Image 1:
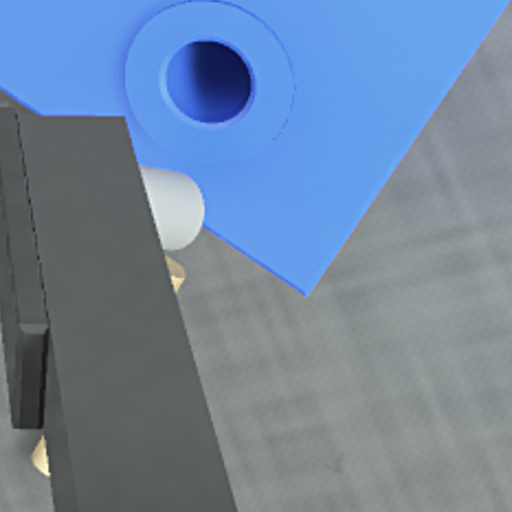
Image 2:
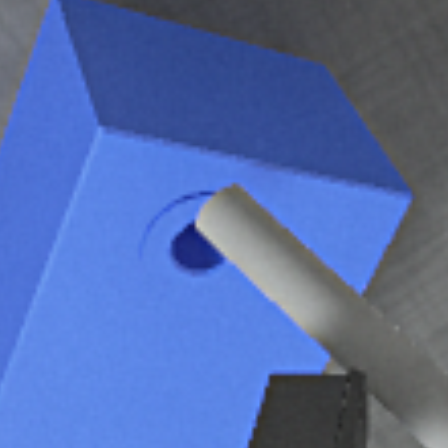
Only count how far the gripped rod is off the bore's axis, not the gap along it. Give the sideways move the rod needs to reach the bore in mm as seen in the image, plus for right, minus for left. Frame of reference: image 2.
-4.3 mm

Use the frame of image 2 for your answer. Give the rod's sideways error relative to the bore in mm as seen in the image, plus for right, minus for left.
+4.3 mm

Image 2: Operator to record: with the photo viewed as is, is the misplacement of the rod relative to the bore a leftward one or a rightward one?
Rightward

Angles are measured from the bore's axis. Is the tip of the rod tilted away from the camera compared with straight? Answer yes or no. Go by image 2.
no

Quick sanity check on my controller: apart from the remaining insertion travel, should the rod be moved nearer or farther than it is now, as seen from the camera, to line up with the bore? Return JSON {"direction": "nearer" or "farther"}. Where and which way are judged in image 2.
{"direction": "farther"}

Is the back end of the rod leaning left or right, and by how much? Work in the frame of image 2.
Right, 21°

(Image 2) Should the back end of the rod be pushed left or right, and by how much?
Left, 21°
